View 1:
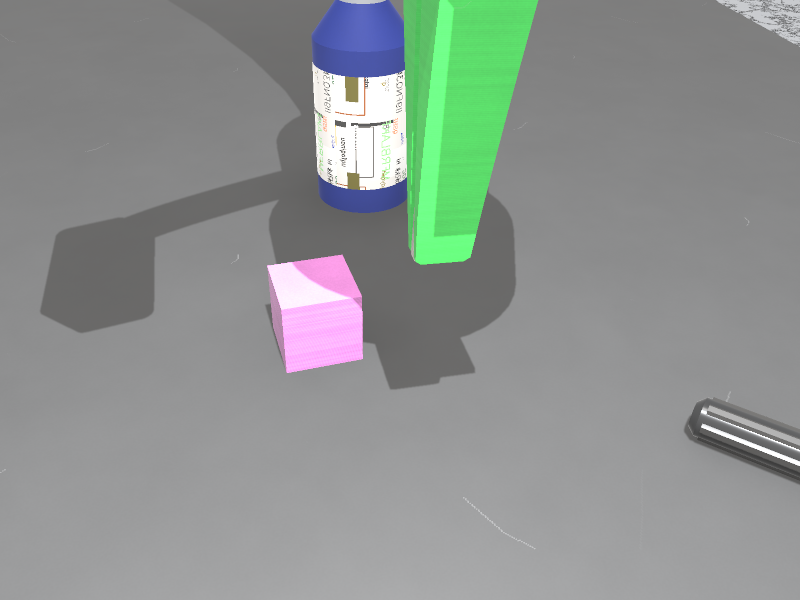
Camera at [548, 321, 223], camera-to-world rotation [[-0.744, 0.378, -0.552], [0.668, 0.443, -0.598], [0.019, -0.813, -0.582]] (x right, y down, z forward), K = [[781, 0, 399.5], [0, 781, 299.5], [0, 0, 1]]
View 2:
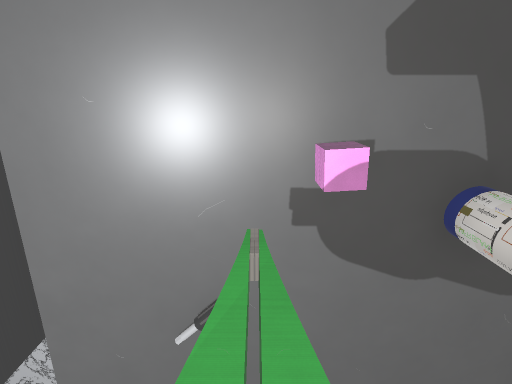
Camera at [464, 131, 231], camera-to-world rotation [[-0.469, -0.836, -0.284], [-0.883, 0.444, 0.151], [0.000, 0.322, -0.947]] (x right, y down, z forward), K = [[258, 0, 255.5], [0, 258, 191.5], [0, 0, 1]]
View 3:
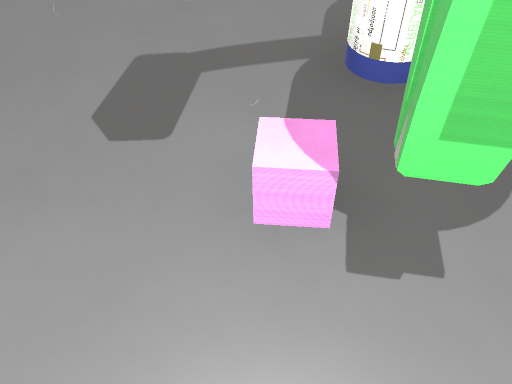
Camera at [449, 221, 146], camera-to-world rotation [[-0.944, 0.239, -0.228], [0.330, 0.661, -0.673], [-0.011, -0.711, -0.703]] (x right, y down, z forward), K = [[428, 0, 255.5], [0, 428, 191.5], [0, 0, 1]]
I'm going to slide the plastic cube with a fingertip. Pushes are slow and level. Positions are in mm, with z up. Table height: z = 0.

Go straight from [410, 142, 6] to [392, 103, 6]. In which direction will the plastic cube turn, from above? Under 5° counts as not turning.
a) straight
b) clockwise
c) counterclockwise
a
